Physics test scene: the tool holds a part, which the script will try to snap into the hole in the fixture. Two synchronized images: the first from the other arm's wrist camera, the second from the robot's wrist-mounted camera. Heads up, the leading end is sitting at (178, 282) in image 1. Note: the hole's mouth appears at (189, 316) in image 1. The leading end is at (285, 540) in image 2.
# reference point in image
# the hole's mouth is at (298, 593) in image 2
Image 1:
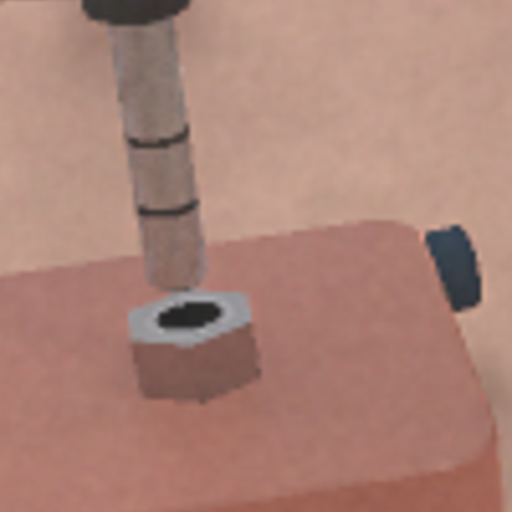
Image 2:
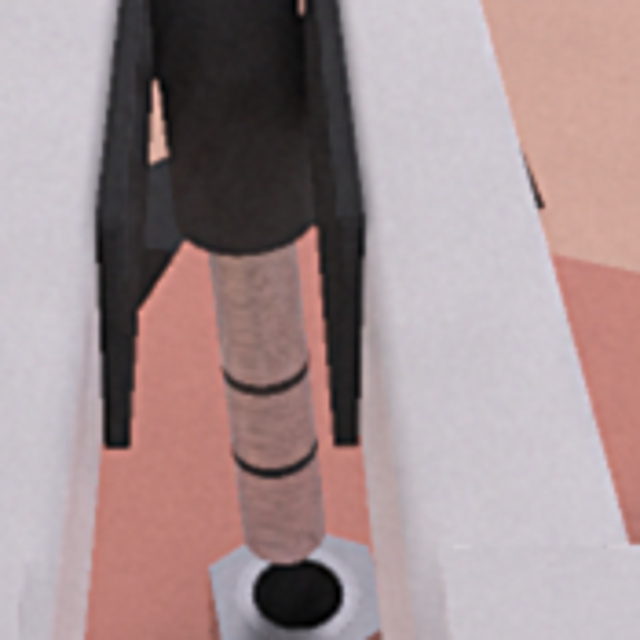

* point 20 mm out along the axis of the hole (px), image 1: (156, 136)
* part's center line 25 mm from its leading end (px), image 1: (145, 54)
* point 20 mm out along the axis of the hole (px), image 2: (300, 383)
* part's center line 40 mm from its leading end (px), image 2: (233, 87)
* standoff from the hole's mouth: 4.5 mm
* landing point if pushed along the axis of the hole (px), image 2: (285, 584)
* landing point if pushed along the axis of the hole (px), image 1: (185, 321)

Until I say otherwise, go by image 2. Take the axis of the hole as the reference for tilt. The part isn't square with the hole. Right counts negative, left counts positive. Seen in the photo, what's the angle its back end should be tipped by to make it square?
-5°

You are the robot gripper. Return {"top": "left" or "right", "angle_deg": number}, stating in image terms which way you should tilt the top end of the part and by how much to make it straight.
{"top": "right", "angle_deg": 5}

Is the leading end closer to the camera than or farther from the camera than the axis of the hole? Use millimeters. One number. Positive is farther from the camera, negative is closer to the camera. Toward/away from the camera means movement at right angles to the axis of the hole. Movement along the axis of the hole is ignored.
0.8

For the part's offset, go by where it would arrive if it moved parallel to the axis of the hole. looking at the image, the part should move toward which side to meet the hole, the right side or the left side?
the right side

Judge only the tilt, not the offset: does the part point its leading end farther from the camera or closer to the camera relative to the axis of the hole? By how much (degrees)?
0°

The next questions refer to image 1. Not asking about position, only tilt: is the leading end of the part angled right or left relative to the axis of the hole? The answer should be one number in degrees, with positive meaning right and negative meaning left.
-2

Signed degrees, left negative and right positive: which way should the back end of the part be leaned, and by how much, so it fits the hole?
-2°

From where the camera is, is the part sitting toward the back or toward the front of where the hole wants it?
front

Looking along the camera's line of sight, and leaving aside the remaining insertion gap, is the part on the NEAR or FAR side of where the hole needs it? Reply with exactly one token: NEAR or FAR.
NEAR
